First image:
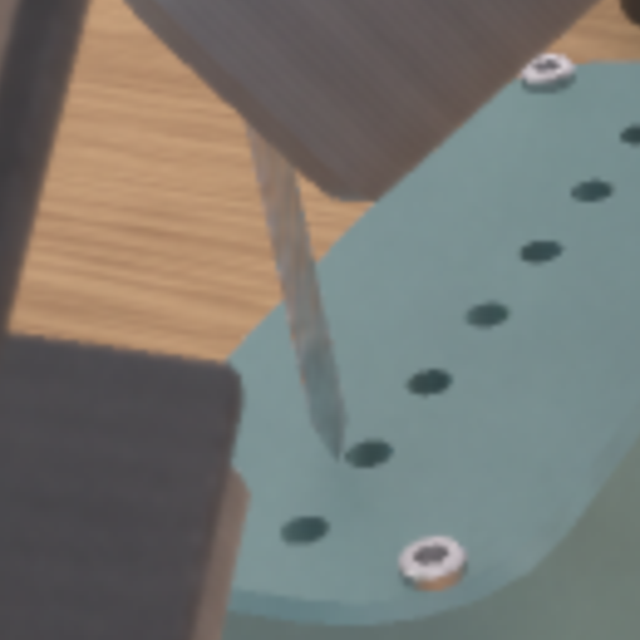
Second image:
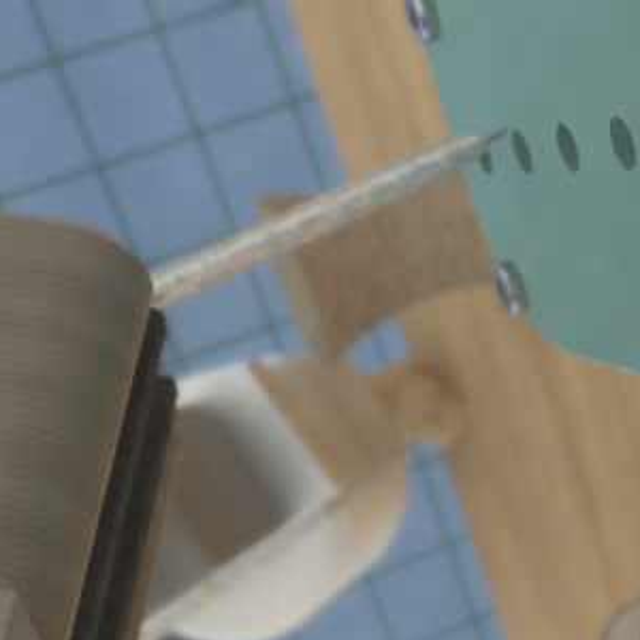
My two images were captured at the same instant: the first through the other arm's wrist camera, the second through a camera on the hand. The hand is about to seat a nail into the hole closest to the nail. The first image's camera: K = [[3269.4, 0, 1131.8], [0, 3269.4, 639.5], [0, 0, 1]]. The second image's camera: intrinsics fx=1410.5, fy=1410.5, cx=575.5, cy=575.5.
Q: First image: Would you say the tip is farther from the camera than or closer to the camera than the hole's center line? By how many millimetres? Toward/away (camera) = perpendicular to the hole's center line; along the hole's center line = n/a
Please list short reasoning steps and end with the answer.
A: The first image: tip at [337, 459], hole at [369, 454]
The second image: tip at [506, 129], hole at [522, 151]
Let g be the gap along the axis, d the offset away from the first image's camera, and s the offset to the right in the first image
s ≈ -2.0 mm
In the first image it looks 0.1 mm out along the axis: 0.84 g + 0.54 d = 0.1
In the second image it looks 0.5 mm out along the axis: 0.95 g - 0.28 d - 0.16 s = 0.5
Solving: g = 0.2 mm, d = -0.1 mm
Answer: 0.1 mm closer
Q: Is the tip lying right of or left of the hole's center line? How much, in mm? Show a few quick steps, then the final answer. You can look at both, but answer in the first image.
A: Tip at [337, 459], hole at [369, 454]
Gap along the axis ≈ 0.2 mm
Pushed straight in, it lands at [337, 461]
Its miss has a component of 32.2 px left
Scale that way ≈ 16.08 px/mm
Offset = 32.2 / 16.08 = 2.0 mm
Answer: 2.0 mm left
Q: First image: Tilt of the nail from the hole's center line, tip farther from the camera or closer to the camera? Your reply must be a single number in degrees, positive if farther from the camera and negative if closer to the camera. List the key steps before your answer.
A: Tip at [337, 459]
20 mm back along its center line: [284, 212]
If it were straight, that would be at [275, 183]
The difference has a component of 26.6 px closer to the camera
At about 8.07 px/mm, that's 26.6 / 8.07 = 3.3 mm
Its tail end leans asin(3.3 / 20) = 9° that way, so its tip points farther from the camera
Answer: +9
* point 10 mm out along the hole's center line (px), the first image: [340, 320]
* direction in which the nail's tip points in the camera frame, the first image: [-0.02, 0.69, 0.72]
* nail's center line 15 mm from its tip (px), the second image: [301, 224]
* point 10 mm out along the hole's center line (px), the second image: [383, 201]
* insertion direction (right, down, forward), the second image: [0.89, -0.39, 0.25]
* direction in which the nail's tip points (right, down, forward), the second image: [0.89, -0.44, 0.09]
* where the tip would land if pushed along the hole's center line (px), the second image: [508, 128]
